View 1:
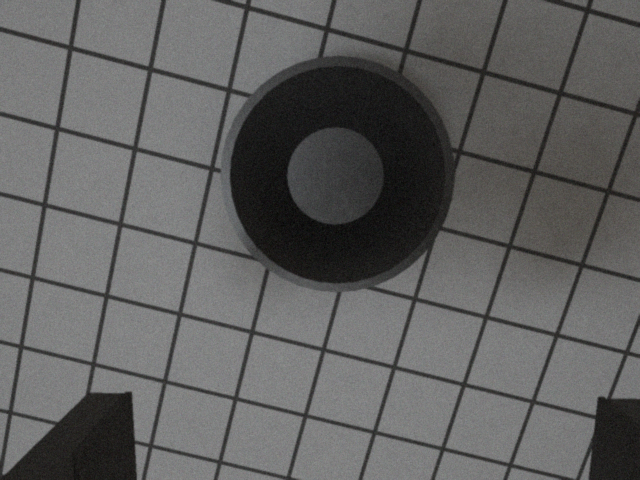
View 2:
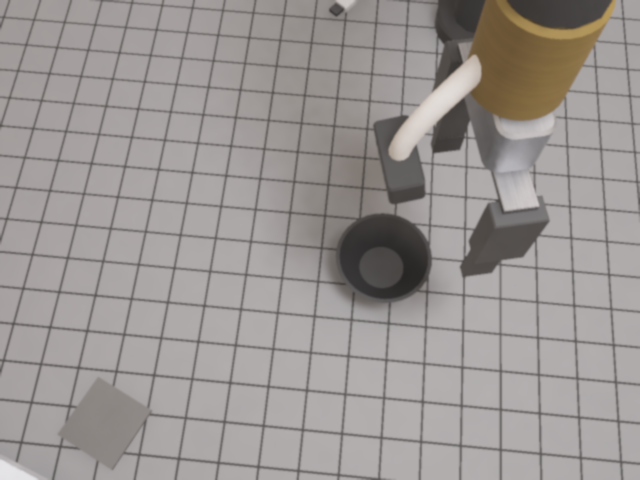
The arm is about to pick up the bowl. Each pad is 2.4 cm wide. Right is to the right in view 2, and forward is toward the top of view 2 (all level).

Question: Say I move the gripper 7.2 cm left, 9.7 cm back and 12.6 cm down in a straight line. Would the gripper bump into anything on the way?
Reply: Yes
